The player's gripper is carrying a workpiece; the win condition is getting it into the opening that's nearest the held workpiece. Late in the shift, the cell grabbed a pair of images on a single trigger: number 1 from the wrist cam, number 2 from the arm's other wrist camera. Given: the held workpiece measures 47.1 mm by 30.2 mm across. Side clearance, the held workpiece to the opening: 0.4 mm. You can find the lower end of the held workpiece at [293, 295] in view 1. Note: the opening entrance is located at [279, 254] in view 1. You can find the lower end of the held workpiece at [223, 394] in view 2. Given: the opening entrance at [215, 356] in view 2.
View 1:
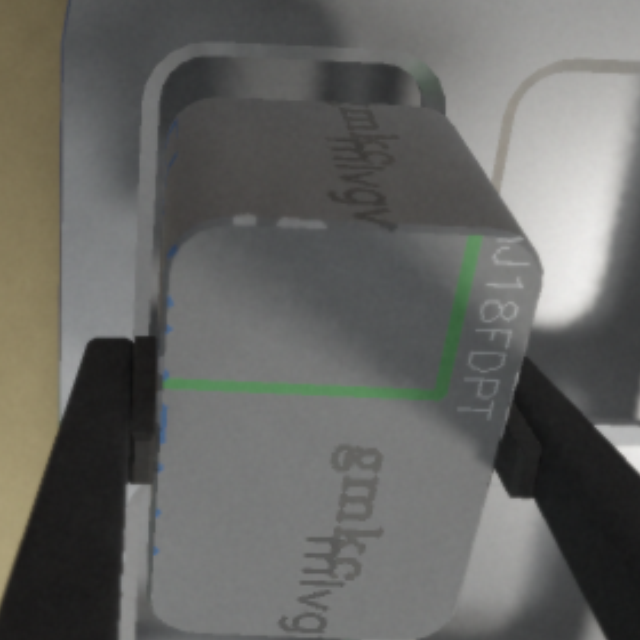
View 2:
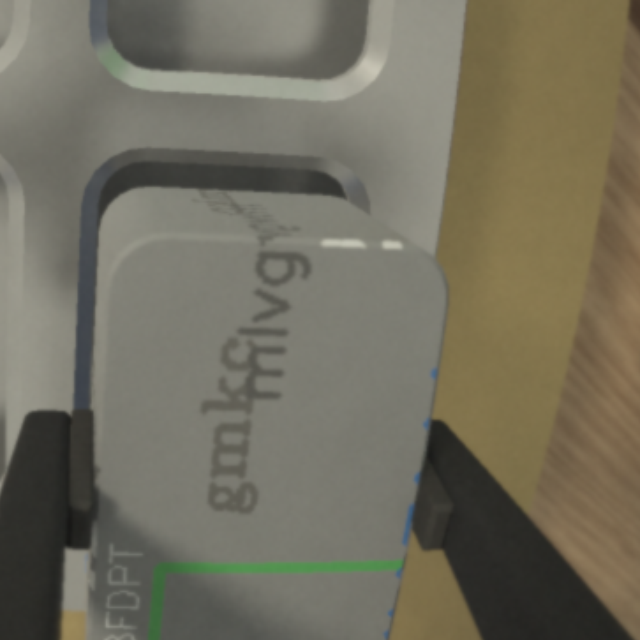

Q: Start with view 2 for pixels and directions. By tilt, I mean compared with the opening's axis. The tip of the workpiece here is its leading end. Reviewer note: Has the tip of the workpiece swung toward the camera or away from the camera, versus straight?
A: The tip has swung 5° away from the camera.
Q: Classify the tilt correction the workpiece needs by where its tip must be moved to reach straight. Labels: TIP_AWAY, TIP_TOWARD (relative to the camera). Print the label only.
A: TIP_TOWARD
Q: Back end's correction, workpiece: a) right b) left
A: b
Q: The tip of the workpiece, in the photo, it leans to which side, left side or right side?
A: left
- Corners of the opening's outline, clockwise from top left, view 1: [161, 57], [435, 69], [380, 424], [145, 415]
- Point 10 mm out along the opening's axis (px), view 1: [289, 293]
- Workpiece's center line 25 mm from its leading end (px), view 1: [324, 452]
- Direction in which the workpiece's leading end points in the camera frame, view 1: [0.01, -0.45, 0.89]
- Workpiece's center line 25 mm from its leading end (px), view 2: [261, 492]
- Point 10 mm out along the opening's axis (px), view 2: [226, 392]
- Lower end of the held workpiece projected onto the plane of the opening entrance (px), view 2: [213, 356]
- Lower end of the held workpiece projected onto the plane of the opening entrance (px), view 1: [282, 254]
